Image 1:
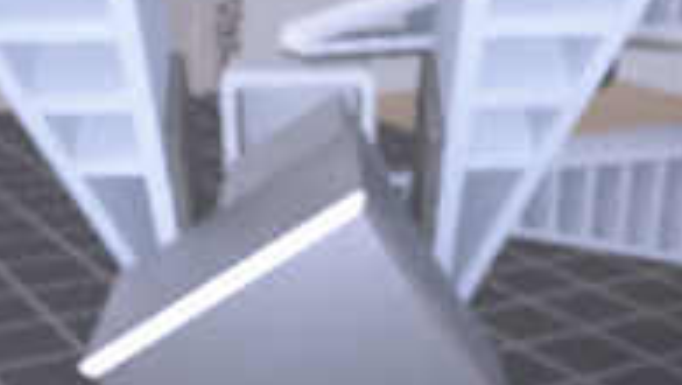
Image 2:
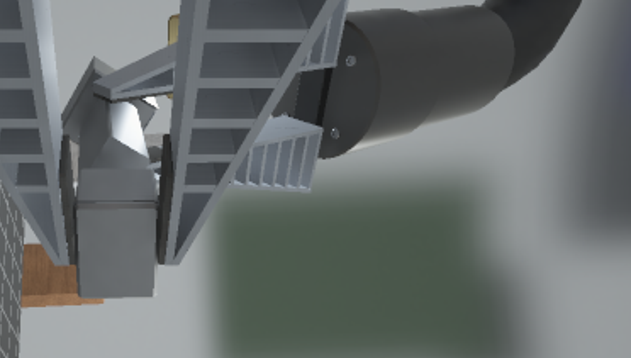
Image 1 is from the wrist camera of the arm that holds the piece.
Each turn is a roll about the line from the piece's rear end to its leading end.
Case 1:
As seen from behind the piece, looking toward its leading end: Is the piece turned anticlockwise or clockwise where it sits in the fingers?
anticlockwise
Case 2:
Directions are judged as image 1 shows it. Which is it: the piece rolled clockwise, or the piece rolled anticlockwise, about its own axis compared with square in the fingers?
anticlockwise
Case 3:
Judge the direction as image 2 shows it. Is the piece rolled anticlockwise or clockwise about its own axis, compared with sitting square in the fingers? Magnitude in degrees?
32 degrees clockwise
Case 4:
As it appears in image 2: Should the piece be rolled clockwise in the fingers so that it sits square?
no
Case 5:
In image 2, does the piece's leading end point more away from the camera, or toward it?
toward
